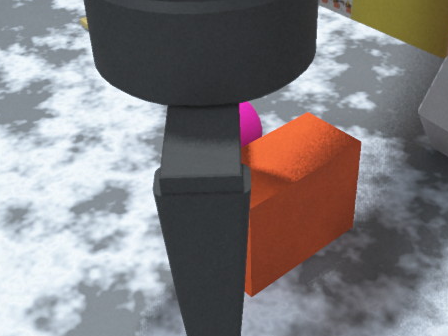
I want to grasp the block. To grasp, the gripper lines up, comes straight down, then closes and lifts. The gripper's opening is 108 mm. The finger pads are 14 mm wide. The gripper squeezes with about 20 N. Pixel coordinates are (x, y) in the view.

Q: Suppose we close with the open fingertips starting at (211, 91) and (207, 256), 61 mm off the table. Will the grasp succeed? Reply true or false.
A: false
